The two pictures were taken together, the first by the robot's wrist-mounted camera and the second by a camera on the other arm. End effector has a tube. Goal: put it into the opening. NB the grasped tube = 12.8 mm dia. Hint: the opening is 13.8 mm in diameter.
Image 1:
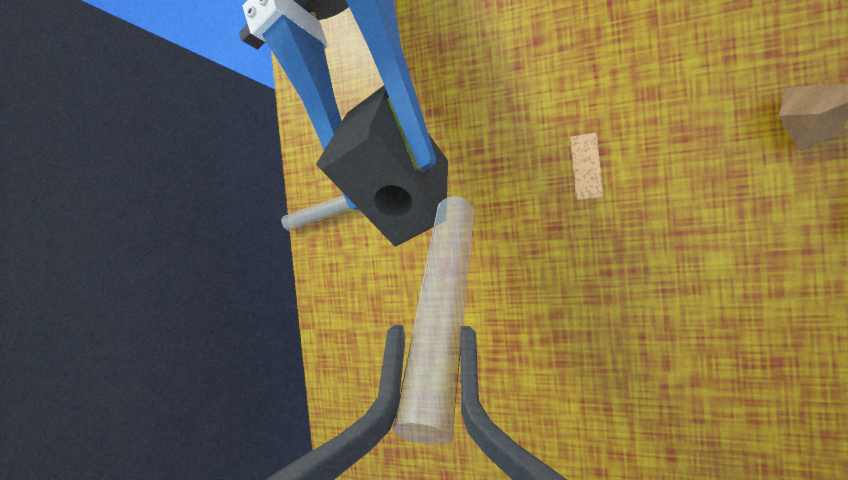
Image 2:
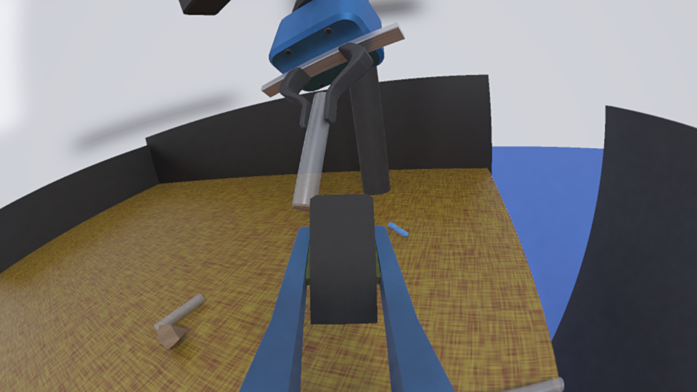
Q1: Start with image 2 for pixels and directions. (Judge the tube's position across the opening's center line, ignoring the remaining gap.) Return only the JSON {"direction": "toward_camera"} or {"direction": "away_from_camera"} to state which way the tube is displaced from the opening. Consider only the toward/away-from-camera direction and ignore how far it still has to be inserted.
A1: {"direction": "away_from_camera"}
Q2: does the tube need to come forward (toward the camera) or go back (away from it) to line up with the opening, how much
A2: forward, 14.5 mm
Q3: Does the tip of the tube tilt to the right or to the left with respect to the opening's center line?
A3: Left
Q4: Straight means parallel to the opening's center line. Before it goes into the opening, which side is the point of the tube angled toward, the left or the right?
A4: It's angled toward the left.
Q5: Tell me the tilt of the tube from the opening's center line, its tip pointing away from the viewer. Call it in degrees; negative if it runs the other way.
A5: -1
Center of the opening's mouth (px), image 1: (393, 201)
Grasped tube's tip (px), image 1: (455, 209)
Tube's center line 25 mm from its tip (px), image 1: (447, 262)
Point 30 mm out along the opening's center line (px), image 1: (380, 257)
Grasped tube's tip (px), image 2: (303, 208)
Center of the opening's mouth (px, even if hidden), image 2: (337, 208)
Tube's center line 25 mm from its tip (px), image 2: (310, 166)
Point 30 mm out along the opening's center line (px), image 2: (337, 152)
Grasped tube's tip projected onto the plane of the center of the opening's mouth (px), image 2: (303, 215)
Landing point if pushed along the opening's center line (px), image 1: (455, 203)
